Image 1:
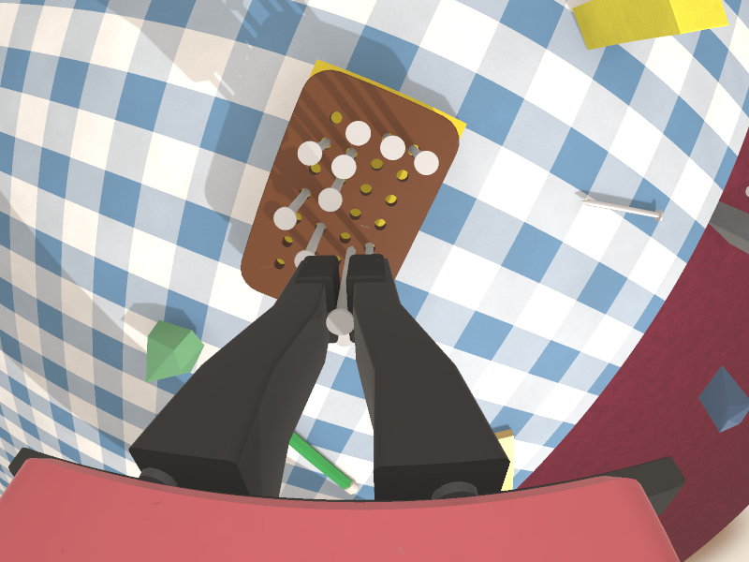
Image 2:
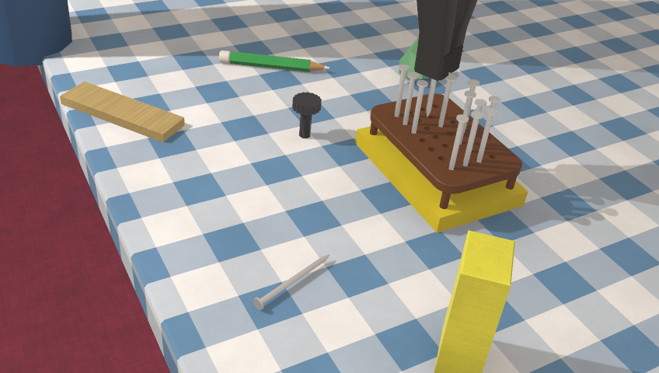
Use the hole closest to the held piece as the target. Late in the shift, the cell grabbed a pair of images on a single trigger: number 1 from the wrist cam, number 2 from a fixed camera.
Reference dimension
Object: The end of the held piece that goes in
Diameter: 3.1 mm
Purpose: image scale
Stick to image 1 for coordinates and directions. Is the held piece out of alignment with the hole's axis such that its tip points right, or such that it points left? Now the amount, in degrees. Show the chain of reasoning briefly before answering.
Tip at (351, 246)
50 mm back along its center line: (341, 316)
If it were straight, that would be at (341, 314)
The difference has a component of 0.5 px right
At about 4.07 px/mm, that's 0.5 / 4.07 = 0.1 mm
Its back end leans asin(0.1 / 50) = 0° that way
Final answer: 0°

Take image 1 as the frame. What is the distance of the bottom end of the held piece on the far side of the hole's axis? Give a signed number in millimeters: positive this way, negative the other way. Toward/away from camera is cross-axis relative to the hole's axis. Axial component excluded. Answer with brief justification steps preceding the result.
Image 1: tip at (351, 246), hole at (345, 238)
Image 2: tip at (427, 116), hole at (427, 128)
Let g be the gap along the axis, d the offset away from image 1's camera, and s the offset to the right in image 1
s ≈ 3.1 mm
In image 1 it looks 2.4 mm out along the axis: 0.32 g + 0.95 d - 0.03 s = 2.4
In image 2 it looks 7.0 mm out along the axis: 0.85 g + 0.33 d - 0.42 s = 7.0
Solving: g = 10.1 mm, d = -0.8 mm
Final answer: -0.8
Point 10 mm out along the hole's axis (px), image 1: (343, 246)
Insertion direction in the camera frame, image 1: [0.00, -0.41, 0.91]
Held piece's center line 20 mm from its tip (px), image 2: (432, 88)
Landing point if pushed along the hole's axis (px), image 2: (424, 130)
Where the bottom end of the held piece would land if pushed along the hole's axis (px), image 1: (353, 237)

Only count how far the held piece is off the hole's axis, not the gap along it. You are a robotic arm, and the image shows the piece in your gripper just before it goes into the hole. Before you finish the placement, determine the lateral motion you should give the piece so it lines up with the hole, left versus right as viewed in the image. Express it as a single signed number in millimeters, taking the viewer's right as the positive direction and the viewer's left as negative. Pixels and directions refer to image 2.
+1.4 mm
